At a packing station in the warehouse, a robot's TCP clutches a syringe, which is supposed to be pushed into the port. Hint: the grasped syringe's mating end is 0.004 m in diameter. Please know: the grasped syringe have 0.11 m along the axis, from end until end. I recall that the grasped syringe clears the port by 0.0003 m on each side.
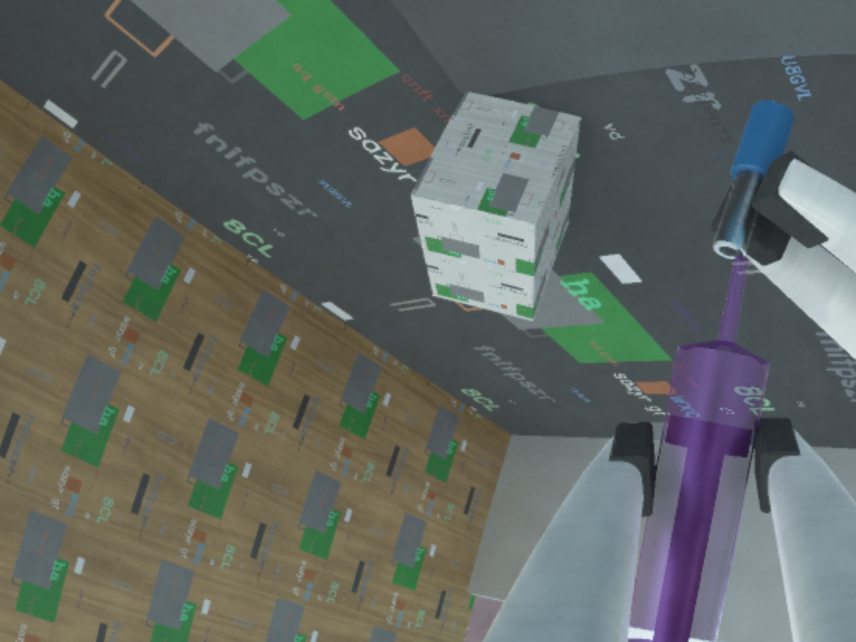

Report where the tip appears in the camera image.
[741, 258]

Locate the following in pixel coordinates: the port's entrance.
[728, 251]

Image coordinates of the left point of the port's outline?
[718, 248]

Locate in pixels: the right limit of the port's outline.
[738, 254]

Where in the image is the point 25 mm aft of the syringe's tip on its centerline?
[721, 369]

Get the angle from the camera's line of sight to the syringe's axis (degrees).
77°

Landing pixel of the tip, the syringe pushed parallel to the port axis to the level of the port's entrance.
[742, 256]

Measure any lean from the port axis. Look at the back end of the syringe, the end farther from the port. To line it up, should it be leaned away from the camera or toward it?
Toward it
